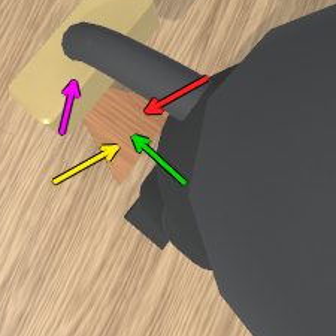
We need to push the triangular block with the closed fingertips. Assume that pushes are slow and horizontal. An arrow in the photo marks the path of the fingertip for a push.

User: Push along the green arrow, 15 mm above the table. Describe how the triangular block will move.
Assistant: It slides along with almost no turn.
